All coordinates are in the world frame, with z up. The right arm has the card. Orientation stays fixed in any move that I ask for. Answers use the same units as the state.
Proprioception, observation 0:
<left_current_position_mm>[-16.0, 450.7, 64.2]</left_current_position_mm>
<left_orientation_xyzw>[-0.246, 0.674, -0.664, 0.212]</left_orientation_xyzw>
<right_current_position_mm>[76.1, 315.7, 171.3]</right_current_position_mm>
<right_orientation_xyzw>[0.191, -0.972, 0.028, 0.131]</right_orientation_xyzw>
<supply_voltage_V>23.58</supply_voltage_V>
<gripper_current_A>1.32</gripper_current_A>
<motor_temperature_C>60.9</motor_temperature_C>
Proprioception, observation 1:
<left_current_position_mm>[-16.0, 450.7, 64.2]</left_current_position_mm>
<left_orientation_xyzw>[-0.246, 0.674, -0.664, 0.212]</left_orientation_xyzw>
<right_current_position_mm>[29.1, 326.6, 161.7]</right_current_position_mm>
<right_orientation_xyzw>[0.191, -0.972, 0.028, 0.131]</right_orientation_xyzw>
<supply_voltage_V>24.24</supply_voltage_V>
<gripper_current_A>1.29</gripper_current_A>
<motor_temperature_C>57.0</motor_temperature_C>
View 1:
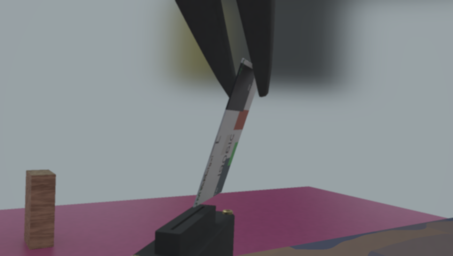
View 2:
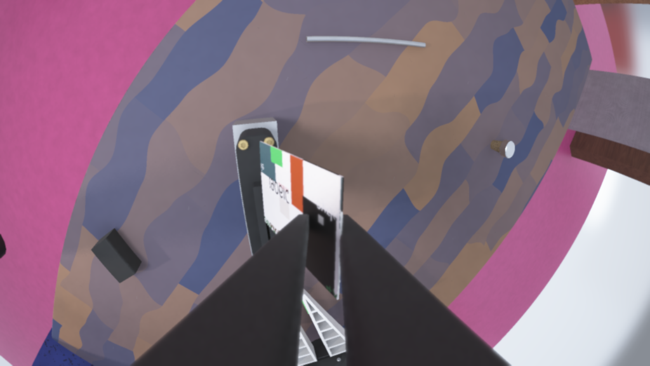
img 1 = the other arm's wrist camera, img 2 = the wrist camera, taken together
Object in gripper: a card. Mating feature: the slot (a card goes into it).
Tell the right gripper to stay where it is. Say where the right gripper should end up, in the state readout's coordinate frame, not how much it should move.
[29.1, 326.6, 161.7]
